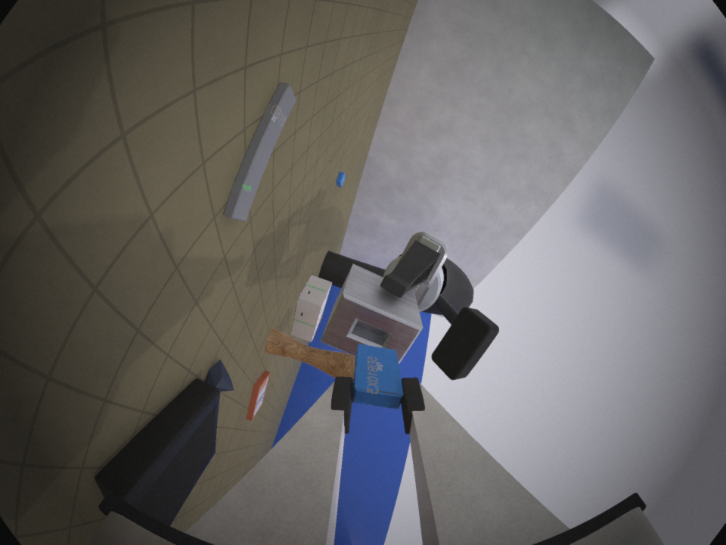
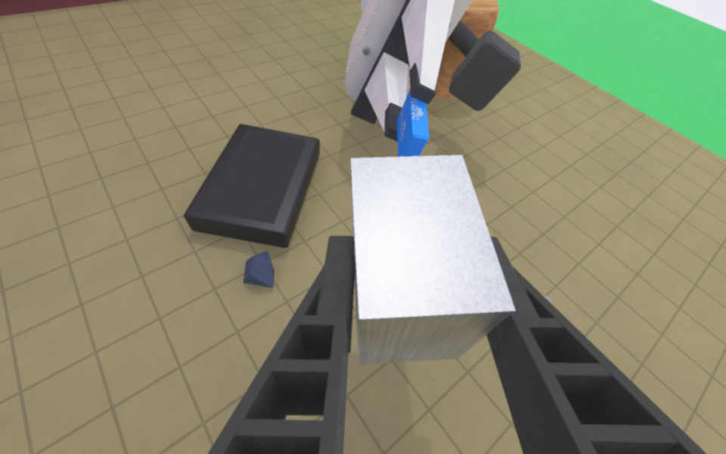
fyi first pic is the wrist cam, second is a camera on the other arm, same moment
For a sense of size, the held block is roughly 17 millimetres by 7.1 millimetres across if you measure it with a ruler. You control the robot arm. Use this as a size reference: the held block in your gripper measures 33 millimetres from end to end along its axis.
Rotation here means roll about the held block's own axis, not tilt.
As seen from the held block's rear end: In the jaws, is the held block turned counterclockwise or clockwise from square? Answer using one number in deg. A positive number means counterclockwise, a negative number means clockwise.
-10
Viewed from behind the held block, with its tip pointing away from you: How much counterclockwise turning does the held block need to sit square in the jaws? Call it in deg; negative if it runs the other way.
10
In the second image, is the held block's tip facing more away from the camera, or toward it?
Toward
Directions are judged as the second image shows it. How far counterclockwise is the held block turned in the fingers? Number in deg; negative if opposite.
10
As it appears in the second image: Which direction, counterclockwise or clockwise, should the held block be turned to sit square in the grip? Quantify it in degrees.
Clockwise, 10°
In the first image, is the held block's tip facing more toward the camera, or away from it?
Away
